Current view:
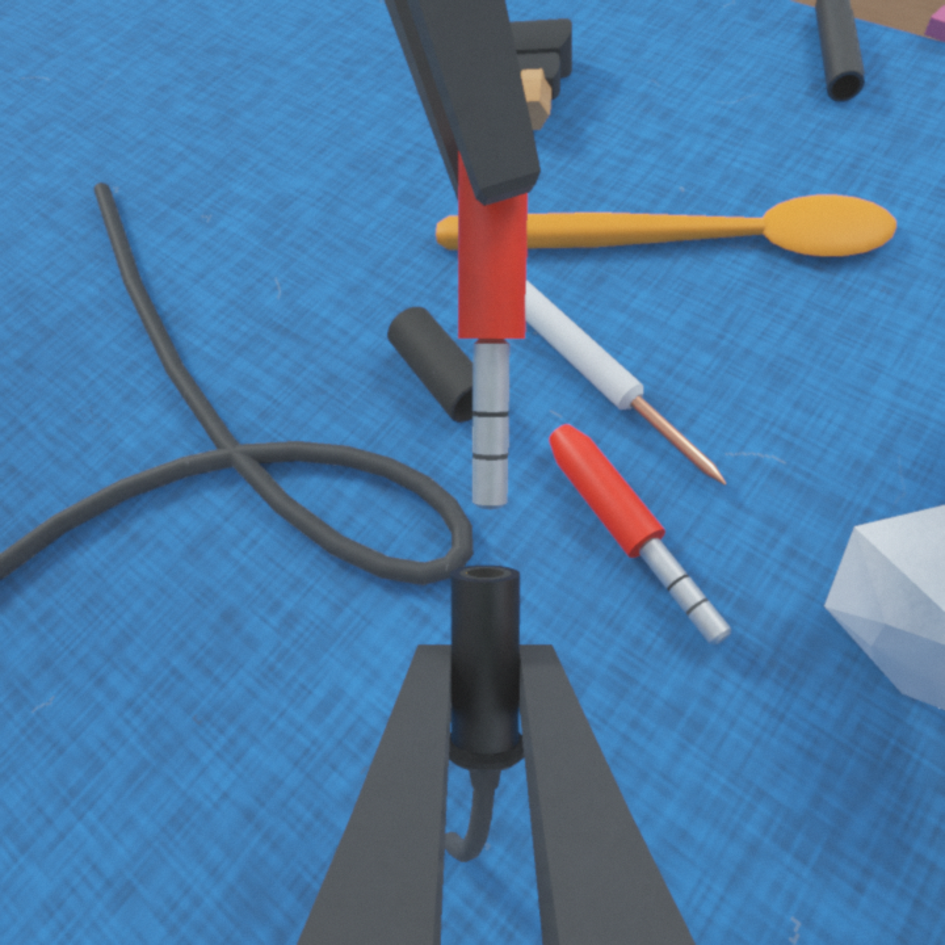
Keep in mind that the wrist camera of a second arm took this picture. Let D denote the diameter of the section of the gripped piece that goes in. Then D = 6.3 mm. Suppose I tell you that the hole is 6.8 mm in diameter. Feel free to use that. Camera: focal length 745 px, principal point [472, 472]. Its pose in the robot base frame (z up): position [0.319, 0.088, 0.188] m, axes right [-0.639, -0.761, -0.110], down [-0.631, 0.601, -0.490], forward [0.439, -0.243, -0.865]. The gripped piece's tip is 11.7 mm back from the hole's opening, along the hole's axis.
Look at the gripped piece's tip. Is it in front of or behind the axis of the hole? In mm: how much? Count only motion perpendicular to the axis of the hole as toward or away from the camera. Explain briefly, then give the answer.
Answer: Tip at [489, 506], hole at [485, 573]
Gap along the axis ≈ 11.7 mm
Pushed straight in, it lands at [489, 570]
Its miss has a component of 3.0 px away from the viewer
Scale that way ≈ 1.36 px/mm
Offset = 3.0 / 1.36 = 2.2 mm
Final answer: 2.2 mm behind
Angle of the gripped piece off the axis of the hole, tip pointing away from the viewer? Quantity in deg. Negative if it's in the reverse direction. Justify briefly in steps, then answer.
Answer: If it were straight, the gripped piece would be seen about 81° from end-on
It's seen about 78° from end-on
Its back end leans 81 - 78 = 3° toward the viewer, so its tip points away from the viewer
Final answer: +3
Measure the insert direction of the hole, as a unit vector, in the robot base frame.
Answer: [-0.58, 0.57, -0.58]
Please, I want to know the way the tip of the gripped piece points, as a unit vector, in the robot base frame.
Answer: [-0.54, 0.56, -0.63]
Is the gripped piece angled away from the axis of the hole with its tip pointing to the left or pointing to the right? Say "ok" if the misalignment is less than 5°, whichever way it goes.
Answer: ok
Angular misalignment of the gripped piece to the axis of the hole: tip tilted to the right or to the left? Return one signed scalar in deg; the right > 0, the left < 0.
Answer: 0
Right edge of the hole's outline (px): [504, 573]
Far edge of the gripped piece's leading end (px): [489, 504]
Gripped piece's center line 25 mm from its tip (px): [491, 367]
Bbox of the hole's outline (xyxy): [466, 568, 504, 577]
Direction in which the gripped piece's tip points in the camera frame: [-0.01, 0.99, 0.17]
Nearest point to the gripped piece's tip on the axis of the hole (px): [485, 508]
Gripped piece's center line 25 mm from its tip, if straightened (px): [490, 367]
